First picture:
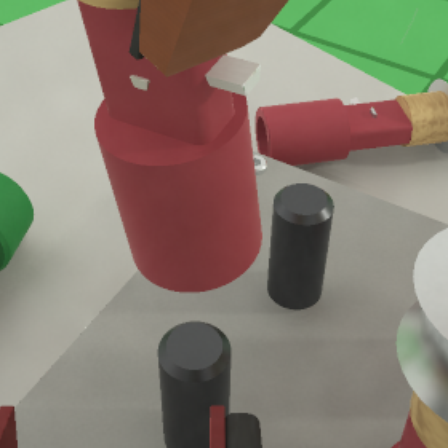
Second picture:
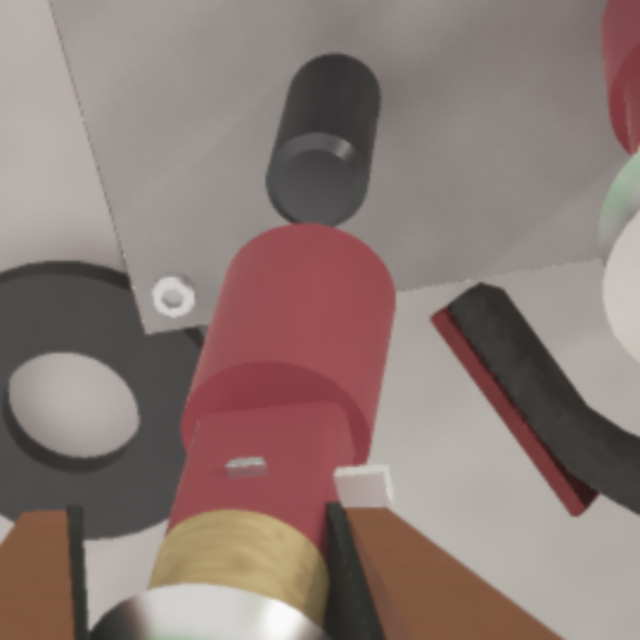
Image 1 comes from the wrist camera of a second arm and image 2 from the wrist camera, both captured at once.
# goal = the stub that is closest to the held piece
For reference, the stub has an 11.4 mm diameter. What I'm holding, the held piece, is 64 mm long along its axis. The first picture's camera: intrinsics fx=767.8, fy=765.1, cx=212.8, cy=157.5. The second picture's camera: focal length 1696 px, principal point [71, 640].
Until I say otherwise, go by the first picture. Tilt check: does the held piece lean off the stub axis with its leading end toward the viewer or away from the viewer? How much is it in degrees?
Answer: Away, 3 degrees
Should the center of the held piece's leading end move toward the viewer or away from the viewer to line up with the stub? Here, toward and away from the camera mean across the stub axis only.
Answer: Away
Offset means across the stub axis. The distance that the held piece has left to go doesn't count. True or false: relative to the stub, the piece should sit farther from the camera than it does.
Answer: True
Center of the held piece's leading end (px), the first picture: [196, 240]
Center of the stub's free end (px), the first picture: [194, 345]
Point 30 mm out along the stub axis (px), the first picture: [191, 205]
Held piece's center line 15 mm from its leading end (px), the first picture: [180, 159]
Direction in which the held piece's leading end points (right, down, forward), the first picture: [0.12, 0.72, 0.68]
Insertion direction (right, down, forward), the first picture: [0.00, 0.76, 0.65]
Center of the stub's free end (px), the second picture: [315, 187]
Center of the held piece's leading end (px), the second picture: [308, 297]
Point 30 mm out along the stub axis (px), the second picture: [289, 315]
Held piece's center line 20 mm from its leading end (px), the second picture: [278, 421]
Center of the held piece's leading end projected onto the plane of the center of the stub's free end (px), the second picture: [329, 192]
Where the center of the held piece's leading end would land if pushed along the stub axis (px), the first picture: [198, 353]
